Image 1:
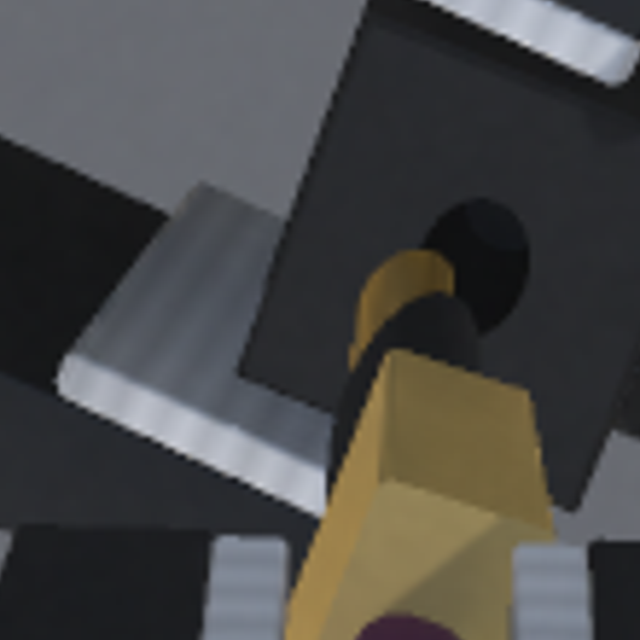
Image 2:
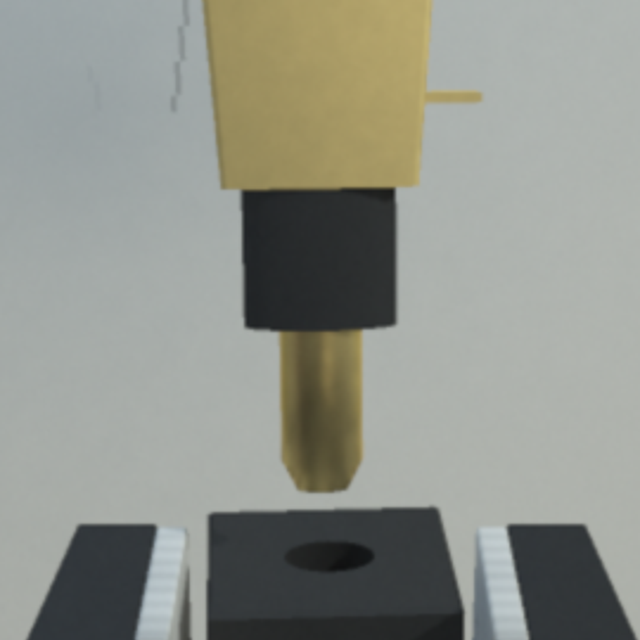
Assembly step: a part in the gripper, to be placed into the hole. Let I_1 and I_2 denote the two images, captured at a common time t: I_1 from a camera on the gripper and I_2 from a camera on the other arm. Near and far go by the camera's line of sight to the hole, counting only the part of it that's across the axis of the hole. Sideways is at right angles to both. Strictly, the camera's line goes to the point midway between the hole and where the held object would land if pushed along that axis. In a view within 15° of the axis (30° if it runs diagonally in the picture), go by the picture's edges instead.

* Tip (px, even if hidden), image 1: (406, 291)
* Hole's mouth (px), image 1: (471, 269)
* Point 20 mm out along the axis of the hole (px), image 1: (376, 442)
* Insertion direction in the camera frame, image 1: [0.18, -0.31, 0.93]
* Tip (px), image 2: (322, 488)
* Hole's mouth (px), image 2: (329, 556)
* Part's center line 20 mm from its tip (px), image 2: (318, 203)
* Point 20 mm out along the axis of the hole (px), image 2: (329, 296)
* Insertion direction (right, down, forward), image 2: [0.00, 0.92, 0.38]
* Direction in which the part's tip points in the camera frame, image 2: [0.01, 0.98, 0.20]
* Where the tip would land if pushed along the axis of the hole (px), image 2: (322, 568)
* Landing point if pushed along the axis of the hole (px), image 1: (436, 241)
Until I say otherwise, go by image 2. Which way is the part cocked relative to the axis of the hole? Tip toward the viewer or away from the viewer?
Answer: Toward
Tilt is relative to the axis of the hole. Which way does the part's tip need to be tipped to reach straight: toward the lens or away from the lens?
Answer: Away from the lens, by 11°.
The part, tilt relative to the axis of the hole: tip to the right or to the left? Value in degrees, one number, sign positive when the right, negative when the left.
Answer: 1
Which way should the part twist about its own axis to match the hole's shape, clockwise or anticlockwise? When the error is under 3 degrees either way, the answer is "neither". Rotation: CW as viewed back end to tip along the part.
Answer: neither
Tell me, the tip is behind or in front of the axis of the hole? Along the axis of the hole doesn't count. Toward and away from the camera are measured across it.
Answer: In front
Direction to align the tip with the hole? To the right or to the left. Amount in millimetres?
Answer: 0.5 mm right
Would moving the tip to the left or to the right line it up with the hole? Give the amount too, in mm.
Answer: 0.5 mm right
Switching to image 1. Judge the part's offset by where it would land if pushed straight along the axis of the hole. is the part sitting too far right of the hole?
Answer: no
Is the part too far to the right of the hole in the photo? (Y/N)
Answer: N
